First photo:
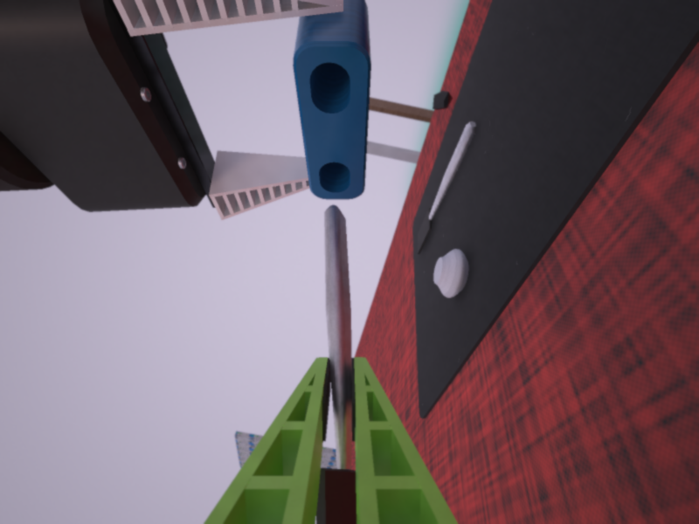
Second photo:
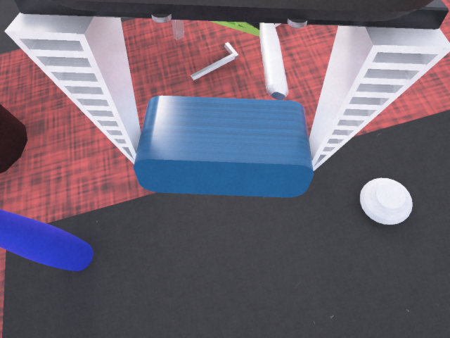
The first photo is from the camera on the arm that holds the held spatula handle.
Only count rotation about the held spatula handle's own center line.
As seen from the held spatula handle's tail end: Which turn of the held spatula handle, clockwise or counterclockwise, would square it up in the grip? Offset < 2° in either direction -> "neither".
clockwise
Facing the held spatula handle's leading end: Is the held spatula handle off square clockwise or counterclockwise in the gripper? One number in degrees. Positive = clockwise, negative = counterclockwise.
24
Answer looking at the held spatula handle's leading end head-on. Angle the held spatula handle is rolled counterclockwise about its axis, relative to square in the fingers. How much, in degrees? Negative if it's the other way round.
-24
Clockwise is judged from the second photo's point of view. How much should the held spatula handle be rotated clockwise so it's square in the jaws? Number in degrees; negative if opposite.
-24
